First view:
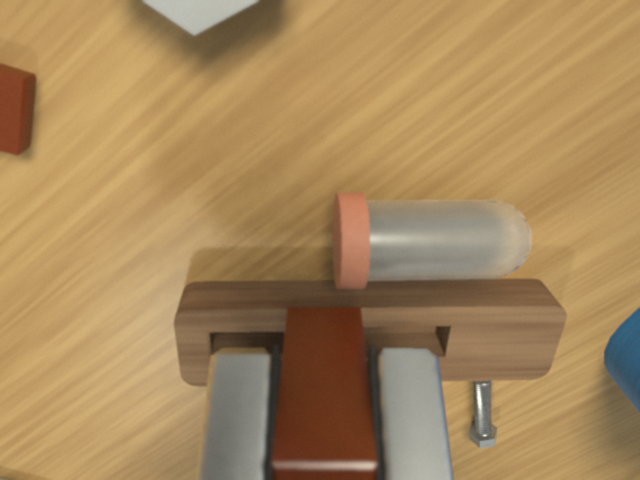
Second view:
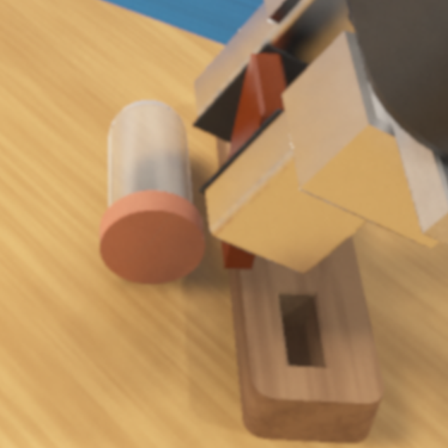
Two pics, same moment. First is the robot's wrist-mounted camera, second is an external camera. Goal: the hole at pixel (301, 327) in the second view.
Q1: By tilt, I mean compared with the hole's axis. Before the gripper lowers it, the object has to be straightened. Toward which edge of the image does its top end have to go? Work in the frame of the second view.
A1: Left
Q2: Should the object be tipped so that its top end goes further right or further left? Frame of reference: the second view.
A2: left
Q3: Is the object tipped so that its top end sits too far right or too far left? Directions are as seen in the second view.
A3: right
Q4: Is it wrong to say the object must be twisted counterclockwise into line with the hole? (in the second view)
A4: Yes
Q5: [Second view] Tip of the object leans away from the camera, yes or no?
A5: Yes
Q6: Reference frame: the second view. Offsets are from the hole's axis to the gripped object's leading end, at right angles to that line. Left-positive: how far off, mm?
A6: 16.7 mm
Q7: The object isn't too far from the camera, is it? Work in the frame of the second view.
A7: Yes, it is.
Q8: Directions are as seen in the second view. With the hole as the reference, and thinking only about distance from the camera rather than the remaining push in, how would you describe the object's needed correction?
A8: Closer to the camera
